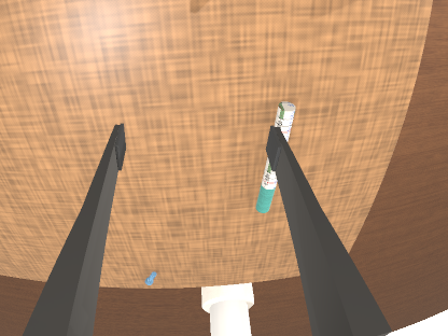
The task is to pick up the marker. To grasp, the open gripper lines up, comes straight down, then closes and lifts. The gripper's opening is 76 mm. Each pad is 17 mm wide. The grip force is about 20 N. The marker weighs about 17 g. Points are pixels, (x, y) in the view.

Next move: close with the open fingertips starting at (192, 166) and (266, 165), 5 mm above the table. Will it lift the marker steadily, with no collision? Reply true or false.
false
